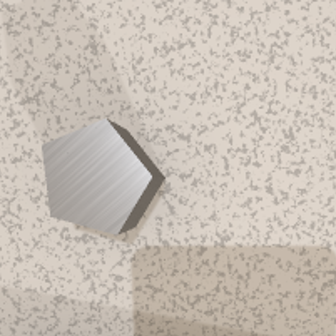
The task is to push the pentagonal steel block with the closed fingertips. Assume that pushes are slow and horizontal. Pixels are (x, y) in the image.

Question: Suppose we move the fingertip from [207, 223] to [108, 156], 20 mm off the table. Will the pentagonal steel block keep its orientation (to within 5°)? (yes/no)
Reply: no
